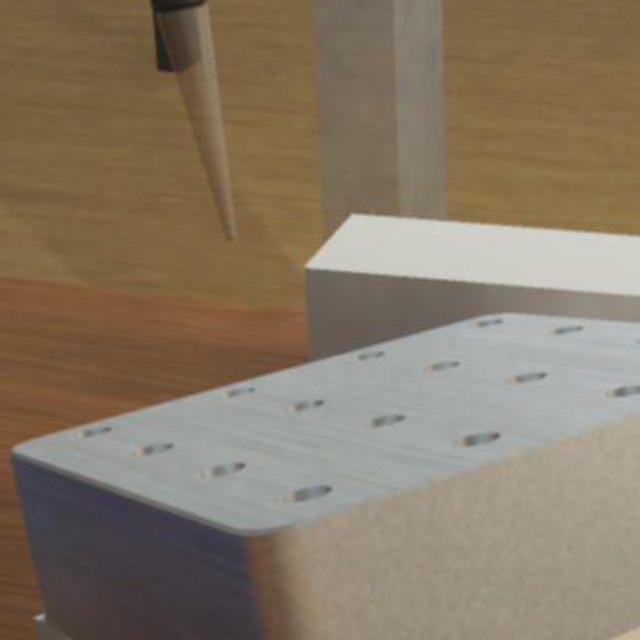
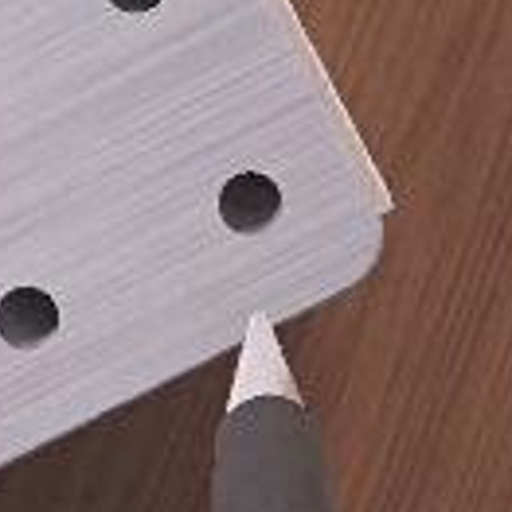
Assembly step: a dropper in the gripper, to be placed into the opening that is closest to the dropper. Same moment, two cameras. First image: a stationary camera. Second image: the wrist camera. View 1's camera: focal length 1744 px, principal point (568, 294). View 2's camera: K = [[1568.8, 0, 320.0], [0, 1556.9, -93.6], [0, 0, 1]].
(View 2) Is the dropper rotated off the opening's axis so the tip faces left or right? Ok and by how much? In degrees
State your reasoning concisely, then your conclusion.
Tip at (258, 318)
30 mm back along its center line: (266, 430)
If it were straight, that would be at (242, 423)
The difference has a component of 24.0 px right
At about 13.42 px/mm, that's 24.0 / 13.42 = 1.8 mm
Its rear end leans asin(1.8 / 30) = 3° that way, so its tip points left
Answer: 3 degrees left
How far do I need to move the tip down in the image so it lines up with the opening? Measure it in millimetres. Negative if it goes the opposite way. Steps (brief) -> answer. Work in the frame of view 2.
Tip at (258, 318), opening at (250, 203)
Gap along the axis ≈ 38.9 mm
Pushed straight in, it lands at (271, 232)
Its miss has a component of 28.4 px down in the image
Scale that way ≈ 8.38 px/mm
Offset = 28.4 / 8.38 = 3.4 mm
Answer: -3.4
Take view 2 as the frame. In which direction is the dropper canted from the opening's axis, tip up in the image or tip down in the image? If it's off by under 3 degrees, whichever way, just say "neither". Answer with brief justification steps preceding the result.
Tip at (258, 318)
30 mm back along its center line: (266, 430)
If it were straight, that would be at (242, 423)
The difference has a component of 7.2 px down in the image
At about 13.32 px/mm, that's 7.2 / 13.32 = 0.5 mm
Its rear end leans asin(0.5 / 30) = 1° that way, so its tip points up in the image
Answer: neither
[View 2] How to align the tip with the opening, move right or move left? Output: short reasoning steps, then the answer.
Tip at (258, 318), opening at (250, 203)
Gap along the axis ≈ 38.9 mm
Pushed straight in, it lands at (271, 232)
Its miss has a component of 21.1 px right
Scale that way ≈ 8.45 px/mm
Offset = 21.1 / 8.45 = 2.5 mm
Answer: left
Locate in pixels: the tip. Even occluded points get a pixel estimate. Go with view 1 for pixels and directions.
(231, 238)
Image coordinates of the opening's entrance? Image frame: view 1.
(306, 494)
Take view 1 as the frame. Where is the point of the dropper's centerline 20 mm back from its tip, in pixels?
(201, 98)
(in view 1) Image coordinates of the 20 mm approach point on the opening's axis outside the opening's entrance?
(280, 361)
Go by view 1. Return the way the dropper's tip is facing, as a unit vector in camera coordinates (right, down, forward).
[0.17, 0.96, 0.22]
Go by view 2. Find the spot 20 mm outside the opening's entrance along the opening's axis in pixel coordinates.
(242, 239)
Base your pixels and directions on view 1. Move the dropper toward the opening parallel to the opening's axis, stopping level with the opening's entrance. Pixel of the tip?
(282, 502)
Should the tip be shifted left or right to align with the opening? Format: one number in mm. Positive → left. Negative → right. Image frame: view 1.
-3.5
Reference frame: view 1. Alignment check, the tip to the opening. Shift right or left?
right
